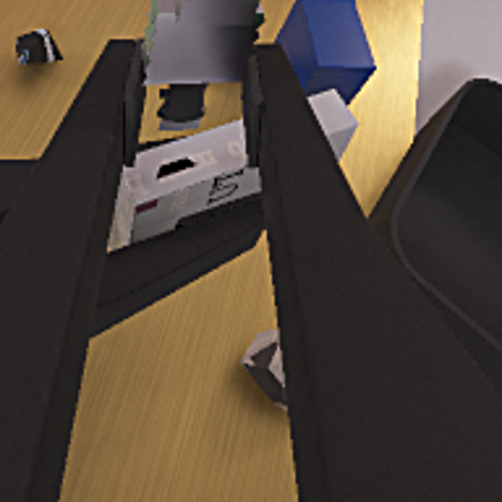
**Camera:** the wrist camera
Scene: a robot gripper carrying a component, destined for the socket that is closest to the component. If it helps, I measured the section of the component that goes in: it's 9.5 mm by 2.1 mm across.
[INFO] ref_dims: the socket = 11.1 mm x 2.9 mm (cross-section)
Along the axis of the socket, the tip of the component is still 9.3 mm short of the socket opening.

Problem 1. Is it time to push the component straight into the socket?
Not yet. Twist the component 15° anticlockwise, as seen from its back end. Move the component 1.5 mm to the right and 4.6 mm nearer to the camera. Then slide it straight in.

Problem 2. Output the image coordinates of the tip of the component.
(177, 126)

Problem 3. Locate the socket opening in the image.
(175, 166)

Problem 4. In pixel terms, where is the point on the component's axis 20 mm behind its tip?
(191, 72)

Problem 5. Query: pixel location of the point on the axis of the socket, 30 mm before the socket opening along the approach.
(193, 89)

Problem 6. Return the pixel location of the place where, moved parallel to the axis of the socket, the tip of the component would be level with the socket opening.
(172, 148)

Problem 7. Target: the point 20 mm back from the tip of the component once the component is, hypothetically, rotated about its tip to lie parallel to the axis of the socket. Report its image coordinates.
(189, 72)
